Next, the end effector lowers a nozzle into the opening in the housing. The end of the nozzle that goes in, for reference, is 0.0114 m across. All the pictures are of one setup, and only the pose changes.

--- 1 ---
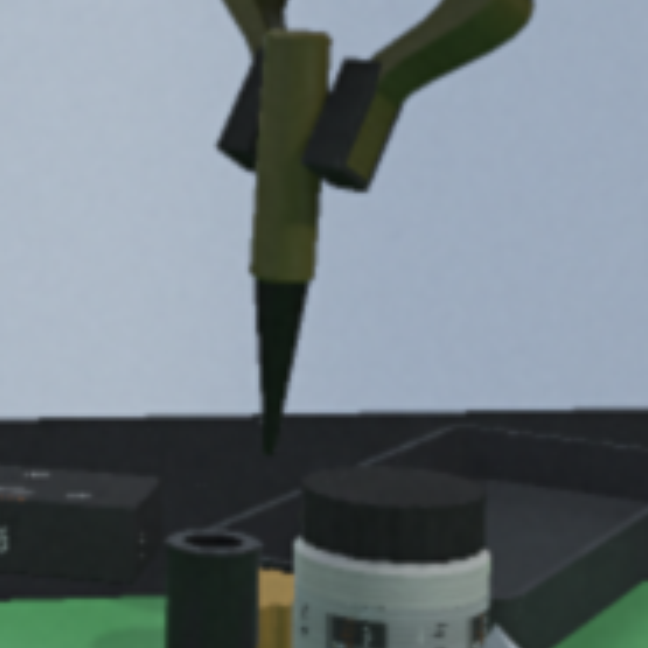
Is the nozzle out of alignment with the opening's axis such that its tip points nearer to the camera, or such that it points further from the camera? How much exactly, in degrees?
Further, 2.5 degrees

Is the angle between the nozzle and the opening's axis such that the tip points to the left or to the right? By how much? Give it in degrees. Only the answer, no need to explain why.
Left, 2.6 degrees

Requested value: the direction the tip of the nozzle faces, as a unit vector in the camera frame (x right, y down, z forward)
[-0.06, 0.99, 0.08]

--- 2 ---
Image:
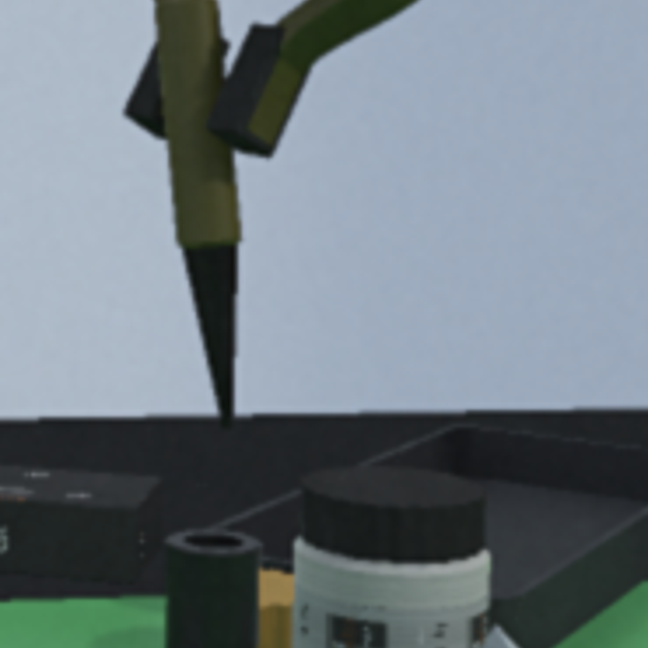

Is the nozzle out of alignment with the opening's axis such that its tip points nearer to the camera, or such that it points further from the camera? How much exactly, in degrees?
Nearer, 6.7 degrees

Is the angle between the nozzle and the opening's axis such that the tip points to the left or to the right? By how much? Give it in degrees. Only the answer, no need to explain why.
Right, 6.9 degrees

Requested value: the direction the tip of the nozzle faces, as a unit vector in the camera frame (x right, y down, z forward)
[0.09, 0.99, -0.09]

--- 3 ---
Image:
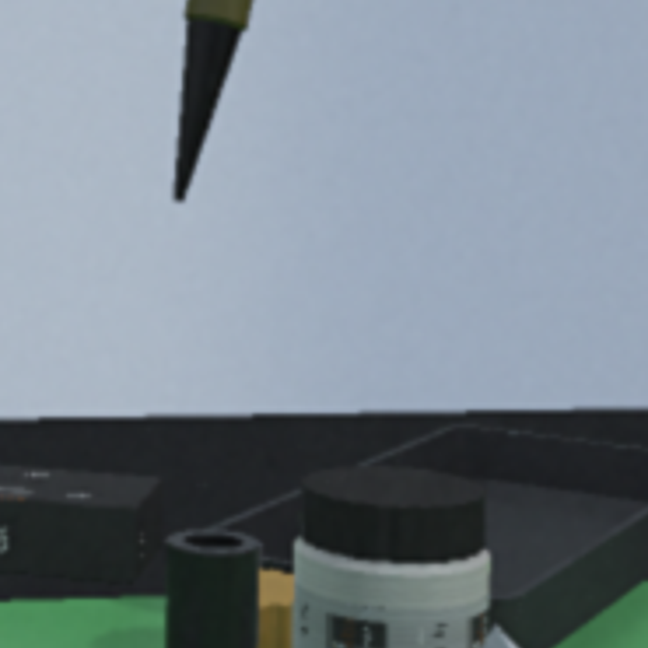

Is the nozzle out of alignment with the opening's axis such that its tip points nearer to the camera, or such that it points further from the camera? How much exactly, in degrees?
Nearer, 12.3 degrees

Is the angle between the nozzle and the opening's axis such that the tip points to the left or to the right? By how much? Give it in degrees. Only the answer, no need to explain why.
Left, 10.2 degrees

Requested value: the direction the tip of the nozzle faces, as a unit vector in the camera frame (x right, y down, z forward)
[-0.22, 0.96, -0.16]

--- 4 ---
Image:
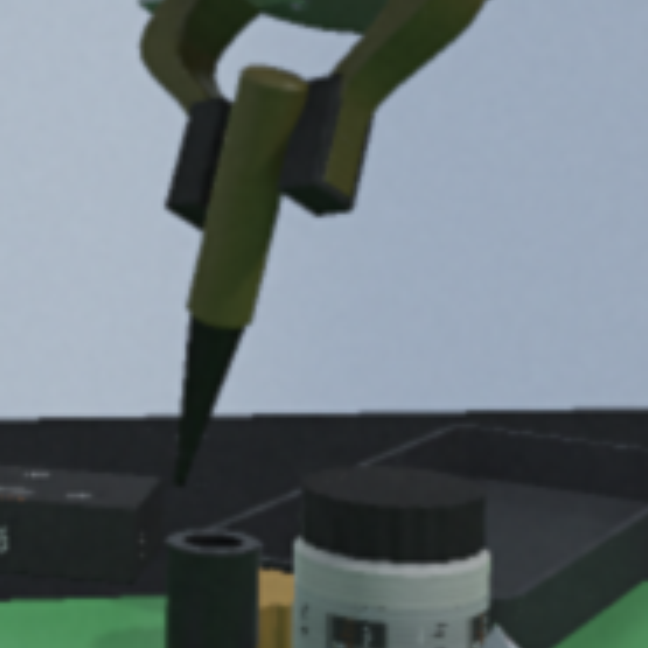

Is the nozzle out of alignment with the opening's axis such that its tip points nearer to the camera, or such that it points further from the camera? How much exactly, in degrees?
Further, 11.9 degrees

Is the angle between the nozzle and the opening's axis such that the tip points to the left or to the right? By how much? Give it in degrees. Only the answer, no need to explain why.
Left, 11.2 degrees

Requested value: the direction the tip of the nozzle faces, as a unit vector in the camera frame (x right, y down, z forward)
[-0.19, 0.95, 0.25]

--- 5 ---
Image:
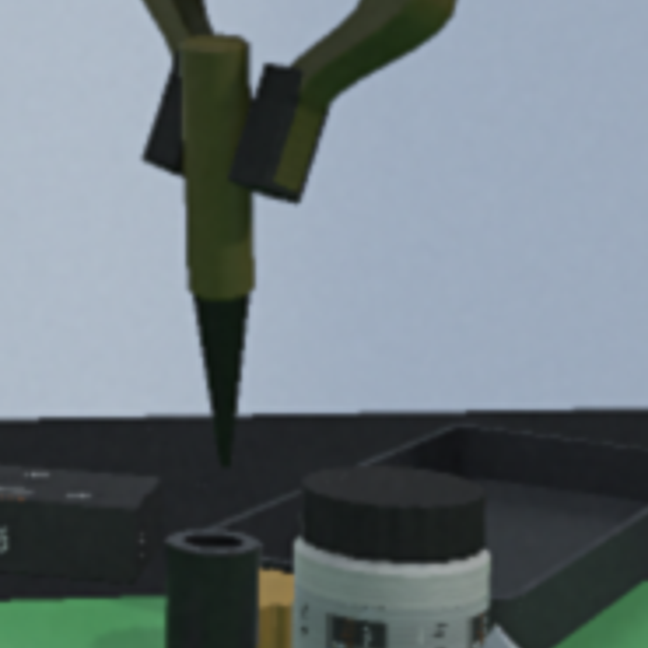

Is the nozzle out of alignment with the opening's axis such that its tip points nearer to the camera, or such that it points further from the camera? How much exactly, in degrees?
Further, 10.5 degrees

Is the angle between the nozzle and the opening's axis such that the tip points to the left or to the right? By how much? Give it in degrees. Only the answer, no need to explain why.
Right, 2.5 degrees

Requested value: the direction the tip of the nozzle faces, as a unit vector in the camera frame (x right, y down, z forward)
[0.04, 0.98, 0.21]

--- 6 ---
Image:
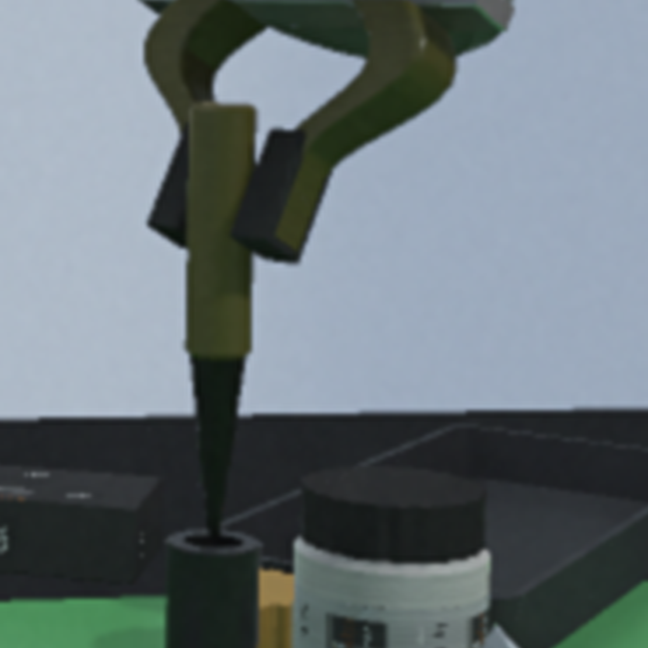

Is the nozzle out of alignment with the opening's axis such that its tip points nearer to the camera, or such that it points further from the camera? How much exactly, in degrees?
0.0 degrees

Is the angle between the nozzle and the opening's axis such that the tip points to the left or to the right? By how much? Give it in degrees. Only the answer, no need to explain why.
0.0 degrees

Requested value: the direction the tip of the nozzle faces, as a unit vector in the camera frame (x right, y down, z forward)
[-0.02, 1.00, 0.03]

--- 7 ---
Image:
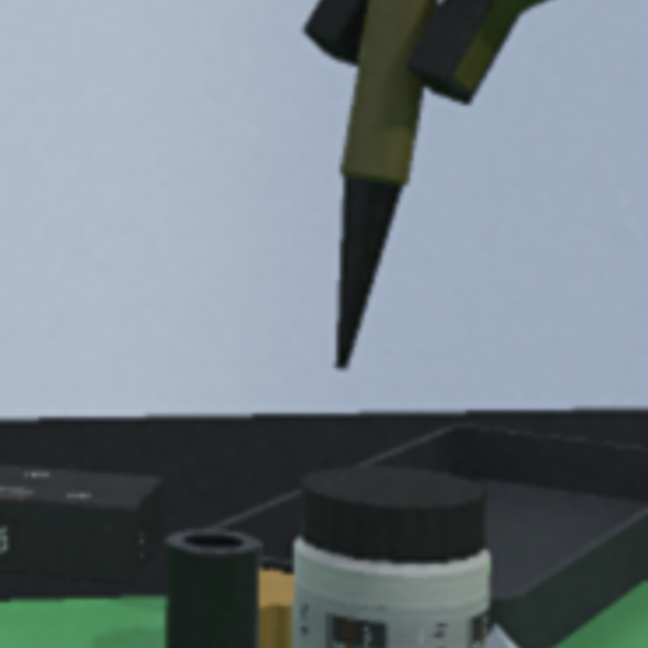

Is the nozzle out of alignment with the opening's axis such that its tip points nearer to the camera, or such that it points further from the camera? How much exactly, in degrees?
Nearer, 9.5 degrees

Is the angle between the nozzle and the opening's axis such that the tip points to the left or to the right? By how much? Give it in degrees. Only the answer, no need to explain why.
Left, 8.5 degrees

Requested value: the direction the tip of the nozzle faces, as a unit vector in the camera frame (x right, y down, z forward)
[-0.19, 0.98, -0.11]
